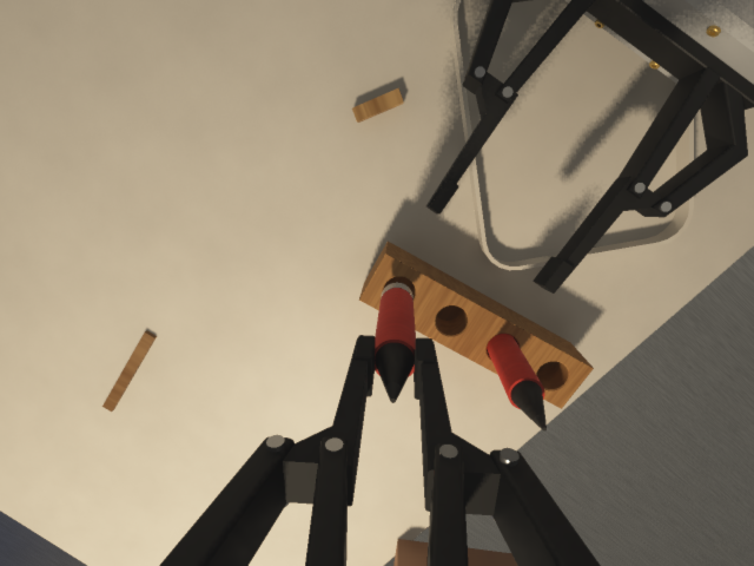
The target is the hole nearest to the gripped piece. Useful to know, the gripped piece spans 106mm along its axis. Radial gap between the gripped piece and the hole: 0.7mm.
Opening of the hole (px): (399, 292)
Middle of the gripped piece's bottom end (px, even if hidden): (396, 297)
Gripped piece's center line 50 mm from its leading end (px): (395, 332)
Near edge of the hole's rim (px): (399, 276)
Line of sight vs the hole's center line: 18 degrees
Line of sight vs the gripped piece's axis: 18 degrees
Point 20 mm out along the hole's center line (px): (399, 303)
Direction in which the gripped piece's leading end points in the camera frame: [0.06, -0.28, 0.96]
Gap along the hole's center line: 15.6 mm
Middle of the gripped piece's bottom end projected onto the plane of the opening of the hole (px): (397, 289)
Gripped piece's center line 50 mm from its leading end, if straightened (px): (395, 332)

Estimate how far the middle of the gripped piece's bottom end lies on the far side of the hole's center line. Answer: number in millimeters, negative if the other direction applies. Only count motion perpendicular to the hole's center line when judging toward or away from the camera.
-2.0

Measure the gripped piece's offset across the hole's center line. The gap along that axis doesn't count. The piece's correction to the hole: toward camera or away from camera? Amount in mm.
Away from camera, 2.0 mm.
